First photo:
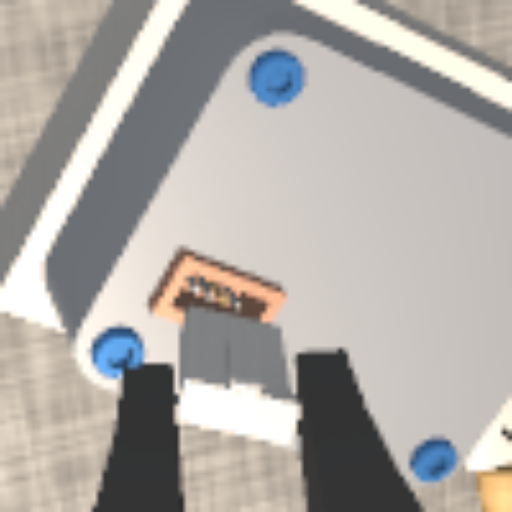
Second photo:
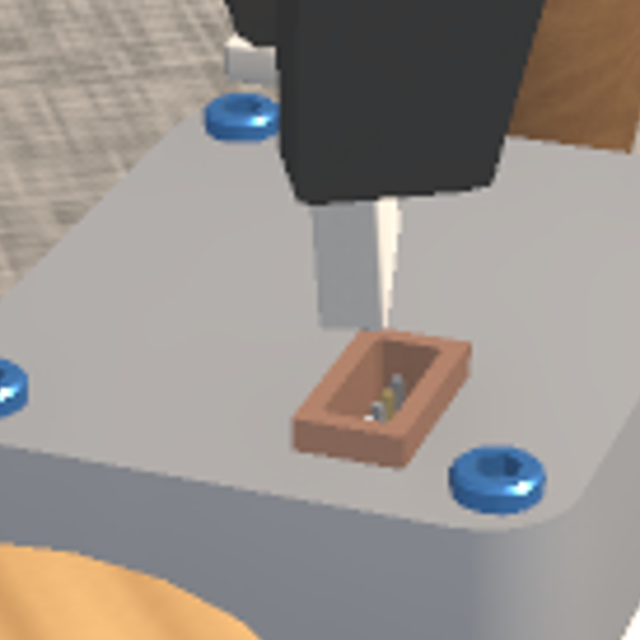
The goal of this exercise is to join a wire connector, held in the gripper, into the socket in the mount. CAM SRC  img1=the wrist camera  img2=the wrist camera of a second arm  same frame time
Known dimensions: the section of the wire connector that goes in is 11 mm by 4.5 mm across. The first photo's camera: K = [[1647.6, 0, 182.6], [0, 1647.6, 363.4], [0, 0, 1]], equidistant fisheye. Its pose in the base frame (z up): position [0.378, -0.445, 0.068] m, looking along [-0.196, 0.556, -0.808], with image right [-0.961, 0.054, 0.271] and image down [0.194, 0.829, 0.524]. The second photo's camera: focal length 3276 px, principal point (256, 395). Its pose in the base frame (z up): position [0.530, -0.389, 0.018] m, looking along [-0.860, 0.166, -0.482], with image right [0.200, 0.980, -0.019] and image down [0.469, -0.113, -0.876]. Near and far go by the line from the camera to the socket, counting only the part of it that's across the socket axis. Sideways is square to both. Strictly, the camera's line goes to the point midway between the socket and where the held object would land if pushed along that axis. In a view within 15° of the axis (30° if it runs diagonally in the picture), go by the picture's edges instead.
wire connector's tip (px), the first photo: (229, 331)
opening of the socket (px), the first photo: (220, 304)
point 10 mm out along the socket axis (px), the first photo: (246, 348)
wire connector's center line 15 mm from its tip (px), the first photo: (236, 396)
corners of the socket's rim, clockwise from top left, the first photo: (190, 272), (270, 302), (249, 336), (169, 307)
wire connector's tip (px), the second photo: (360, 278)
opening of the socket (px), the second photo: (382, 379)
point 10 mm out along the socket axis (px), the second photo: (382, 251)
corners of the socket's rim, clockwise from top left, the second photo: (376, 337), (443, 348), (389, 423), (320, 411)
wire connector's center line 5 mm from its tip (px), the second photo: (356, 222)
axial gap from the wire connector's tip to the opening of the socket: 8.9 mm
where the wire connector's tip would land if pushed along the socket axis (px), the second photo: (360, 393)
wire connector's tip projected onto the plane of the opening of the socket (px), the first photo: (207, 293)
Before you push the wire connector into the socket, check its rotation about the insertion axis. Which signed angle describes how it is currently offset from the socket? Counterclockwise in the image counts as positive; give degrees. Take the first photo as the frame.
+14°
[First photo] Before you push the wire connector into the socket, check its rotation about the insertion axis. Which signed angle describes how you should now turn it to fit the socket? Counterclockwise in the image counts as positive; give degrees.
-14°
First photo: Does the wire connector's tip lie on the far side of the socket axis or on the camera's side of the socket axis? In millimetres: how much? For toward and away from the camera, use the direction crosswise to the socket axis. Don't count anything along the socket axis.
camera's side, 2.4 mm
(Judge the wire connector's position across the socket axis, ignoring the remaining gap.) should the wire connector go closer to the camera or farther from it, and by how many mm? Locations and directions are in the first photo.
farther from the camera, 2.4 mm
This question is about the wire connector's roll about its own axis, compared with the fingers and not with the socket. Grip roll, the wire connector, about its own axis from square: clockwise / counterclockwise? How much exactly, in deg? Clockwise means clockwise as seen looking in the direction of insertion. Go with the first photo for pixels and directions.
clockwise, 19 deg
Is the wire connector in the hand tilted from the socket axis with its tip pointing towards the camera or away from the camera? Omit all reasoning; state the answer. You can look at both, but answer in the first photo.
away
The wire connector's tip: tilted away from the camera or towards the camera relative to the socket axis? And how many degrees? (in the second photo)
away, 15 deg
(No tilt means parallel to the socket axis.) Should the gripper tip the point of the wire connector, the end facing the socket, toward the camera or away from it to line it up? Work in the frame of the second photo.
Toward the camera
